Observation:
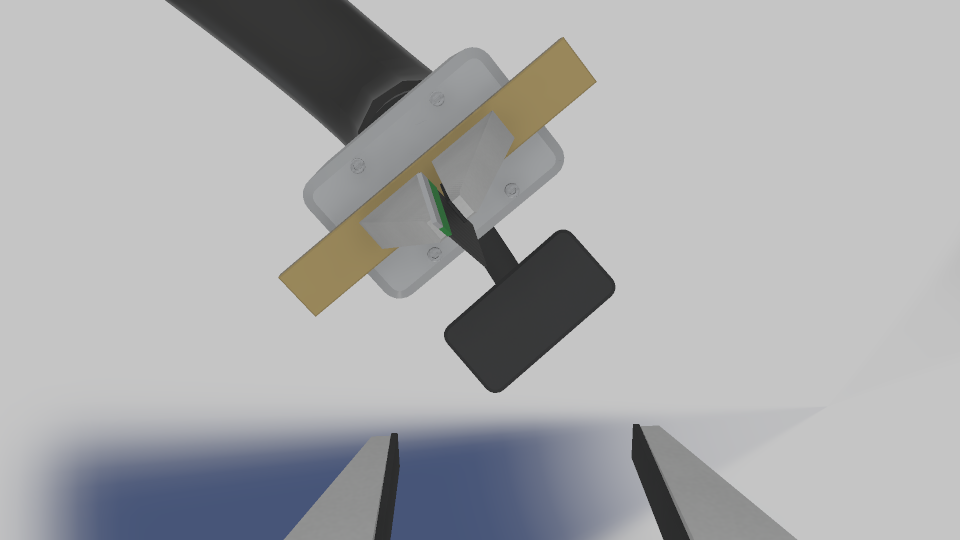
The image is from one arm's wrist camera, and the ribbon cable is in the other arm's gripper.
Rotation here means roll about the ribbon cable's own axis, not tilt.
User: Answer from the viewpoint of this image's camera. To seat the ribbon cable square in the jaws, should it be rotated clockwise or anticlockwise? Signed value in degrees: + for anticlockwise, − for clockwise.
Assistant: 18
